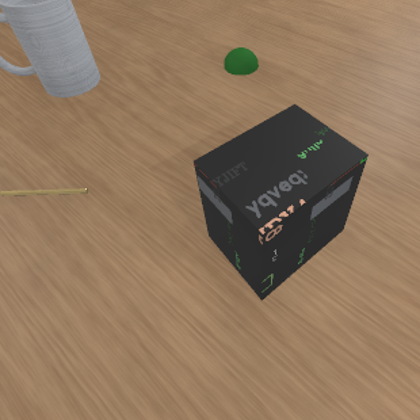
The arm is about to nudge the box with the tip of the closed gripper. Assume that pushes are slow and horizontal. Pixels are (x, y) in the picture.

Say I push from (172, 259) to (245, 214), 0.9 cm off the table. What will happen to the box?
It slides, and turns clockwise by about 25° (seen from above).
